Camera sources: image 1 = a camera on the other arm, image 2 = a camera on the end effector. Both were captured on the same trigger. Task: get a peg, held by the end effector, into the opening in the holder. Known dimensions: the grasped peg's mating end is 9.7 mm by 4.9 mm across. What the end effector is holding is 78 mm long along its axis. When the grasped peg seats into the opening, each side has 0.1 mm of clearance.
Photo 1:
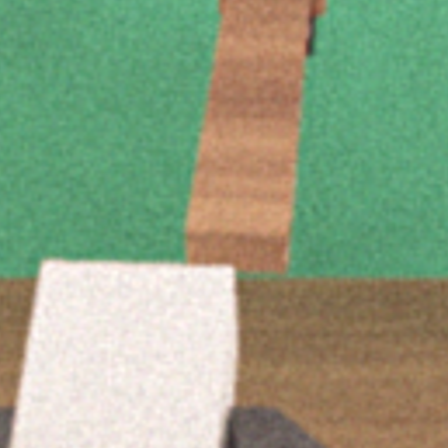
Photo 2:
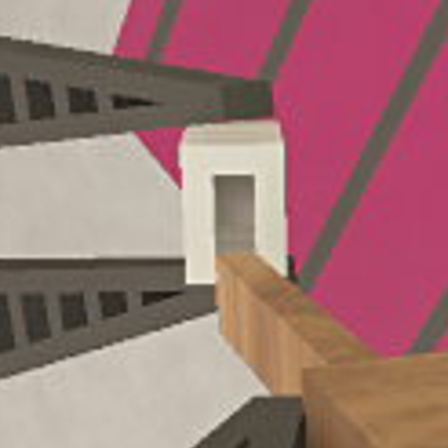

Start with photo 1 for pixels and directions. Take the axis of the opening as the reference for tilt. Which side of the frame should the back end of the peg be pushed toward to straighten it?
Left
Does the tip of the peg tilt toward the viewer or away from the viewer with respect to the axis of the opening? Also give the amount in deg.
toward, 13 deg
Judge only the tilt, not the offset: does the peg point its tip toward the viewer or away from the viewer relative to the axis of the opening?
toward
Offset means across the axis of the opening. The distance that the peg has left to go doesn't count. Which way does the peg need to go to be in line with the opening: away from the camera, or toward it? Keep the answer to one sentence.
It needs to go away from the camera.
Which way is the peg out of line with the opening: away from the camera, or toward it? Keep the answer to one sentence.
It is out of line toward the camera.
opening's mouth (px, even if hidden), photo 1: [143, 304]
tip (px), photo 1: [236, 253]
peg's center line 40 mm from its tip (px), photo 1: [264, 30]
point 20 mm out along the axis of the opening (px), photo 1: [163, 142]
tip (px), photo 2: [236, 292]
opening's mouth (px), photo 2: [234, 214]
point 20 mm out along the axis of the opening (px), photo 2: [233, 246]
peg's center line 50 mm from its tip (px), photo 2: [362, 417]
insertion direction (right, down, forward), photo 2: [-0.12, -0.27, 0.96]
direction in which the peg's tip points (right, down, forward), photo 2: [-0.34, -0.27, 0.90]
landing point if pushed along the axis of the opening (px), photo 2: [236, 281]
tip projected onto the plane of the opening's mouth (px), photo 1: [232, 307]
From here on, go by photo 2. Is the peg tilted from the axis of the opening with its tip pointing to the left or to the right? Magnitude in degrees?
left, 13 deg
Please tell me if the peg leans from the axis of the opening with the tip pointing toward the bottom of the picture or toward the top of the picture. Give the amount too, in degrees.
up, 1 deg
